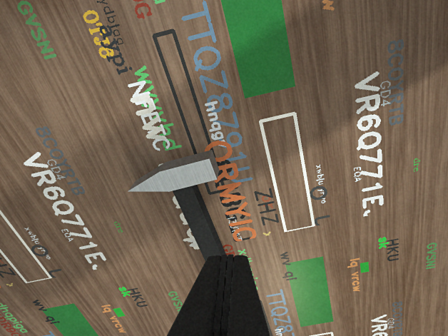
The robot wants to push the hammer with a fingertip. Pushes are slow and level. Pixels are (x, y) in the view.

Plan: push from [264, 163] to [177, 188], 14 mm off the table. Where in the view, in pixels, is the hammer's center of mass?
[184, 183]

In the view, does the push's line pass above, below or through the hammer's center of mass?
Through it

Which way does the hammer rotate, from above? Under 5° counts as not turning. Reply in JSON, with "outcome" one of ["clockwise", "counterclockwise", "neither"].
{"outcome": "neither"}
